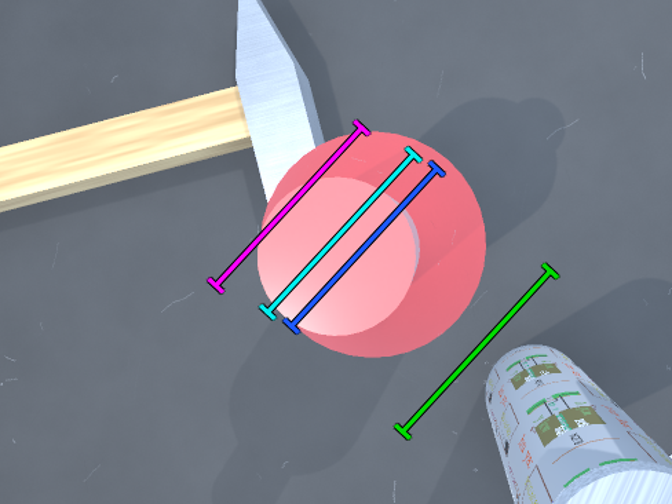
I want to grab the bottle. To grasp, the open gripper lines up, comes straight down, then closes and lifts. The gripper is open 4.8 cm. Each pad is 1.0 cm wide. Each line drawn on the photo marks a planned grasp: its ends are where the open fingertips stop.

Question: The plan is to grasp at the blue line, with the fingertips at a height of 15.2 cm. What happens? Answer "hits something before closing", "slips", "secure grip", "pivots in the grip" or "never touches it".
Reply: secure grip
